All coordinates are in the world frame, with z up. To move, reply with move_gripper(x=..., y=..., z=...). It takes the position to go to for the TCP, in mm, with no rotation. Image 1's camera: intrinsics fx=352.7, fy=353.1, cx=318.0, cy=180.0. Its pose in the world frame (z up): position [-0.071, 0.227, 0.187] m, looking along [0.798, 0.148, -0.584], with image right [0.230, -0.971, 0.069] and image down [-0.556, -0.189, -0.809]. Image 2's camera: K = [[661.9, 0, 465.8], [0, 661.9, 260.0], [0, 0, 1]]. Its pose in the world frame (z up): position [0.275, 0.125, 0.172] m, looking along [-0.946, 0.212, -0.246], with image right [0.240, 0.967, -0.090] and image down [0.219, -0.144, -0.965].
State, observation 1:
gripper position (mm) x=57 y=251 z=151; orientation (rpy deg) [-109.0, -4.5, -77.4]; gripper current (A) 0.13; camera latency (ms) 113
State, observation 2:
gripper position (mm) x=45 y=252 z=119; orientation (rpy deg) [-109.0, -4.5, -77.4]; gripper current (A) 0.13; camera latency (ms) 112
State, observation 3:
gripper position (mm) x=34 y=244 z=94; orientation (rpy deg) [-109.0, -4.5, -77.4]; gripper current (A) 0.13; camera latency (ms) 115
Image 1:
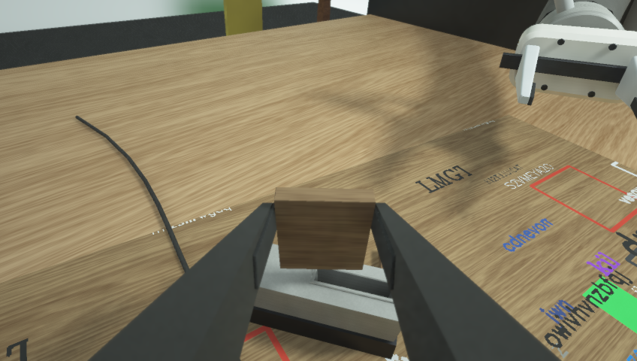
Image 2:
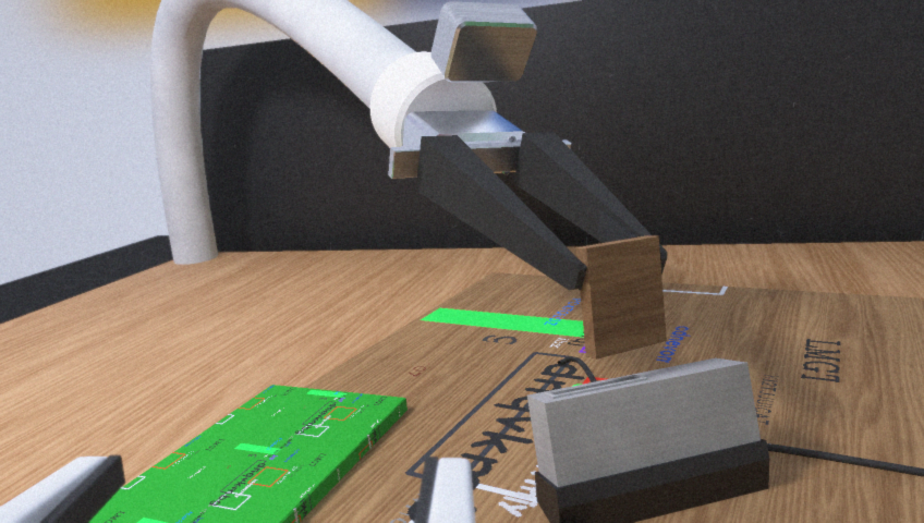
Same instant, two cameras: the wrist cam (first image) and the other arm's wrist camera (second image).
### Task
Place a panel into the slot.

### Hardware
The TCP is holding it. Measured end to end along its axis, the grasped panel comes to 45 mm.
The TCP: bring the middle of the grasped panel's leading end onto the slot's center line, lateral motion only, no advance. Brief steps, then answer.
Now at x=34 y=244 z=94
Move by x=0 y=-16 z=0
x: 34 + 0 = 34
y: 244 - 16 = 228
z: 94 + 0 = 94
Final answer: move_gripper(x=34, y=228, z=94)
